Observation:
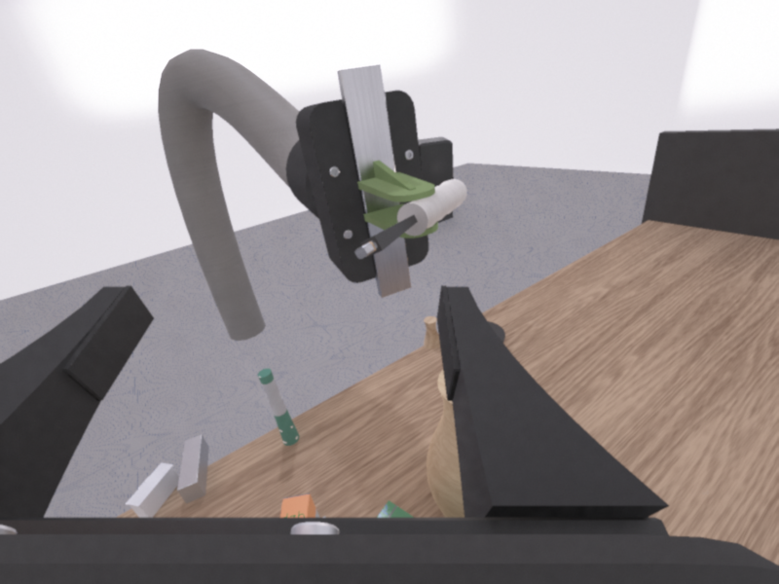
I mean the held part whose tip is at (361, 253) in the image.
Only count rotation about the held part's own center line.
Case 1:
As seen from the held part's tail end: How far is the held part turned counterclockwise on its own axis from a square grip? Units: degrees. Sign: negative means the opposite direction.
-25
